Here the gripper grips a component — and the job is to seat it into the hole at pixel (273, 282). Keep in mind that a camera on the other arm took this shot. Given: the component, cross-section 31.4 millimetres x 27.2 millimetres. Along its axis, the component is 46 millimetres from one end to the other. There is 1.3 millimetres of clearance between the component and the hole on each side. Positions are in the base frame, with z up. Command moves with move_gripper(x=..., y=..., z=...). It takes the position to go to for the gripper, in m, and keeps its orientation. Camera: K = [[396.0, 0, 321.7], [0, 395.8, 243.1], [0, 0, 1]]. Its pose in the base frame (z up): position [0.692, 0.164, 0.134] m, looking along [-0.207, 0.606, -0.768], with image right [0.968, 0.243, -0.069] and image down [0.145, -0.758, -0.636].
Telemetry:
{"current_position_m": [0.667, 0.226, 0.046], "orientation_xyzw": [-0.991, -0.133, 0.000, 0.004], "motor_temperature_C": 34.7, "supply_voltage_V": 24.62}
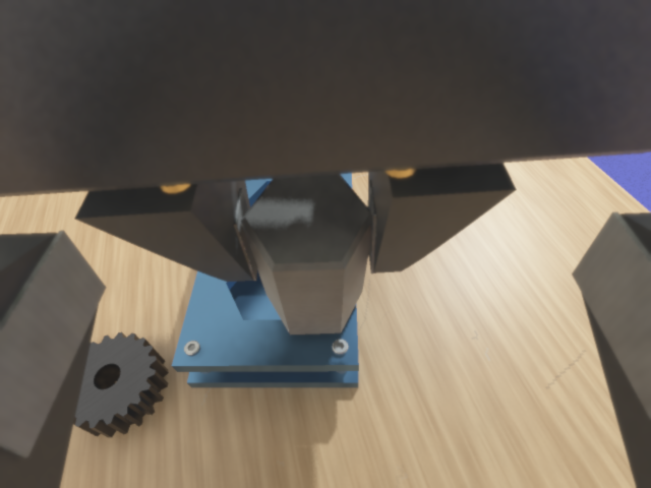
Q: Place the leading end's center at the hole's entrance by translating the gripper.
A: move_gripper(x=0.651, y=0.230, z=0.043)
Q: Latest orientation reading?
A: [-0.991, -0.133, 0.000, 0.004]
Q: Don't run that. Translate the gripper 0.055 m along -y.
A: move_gripper(x=0.667, y=0.171, z=0.046)
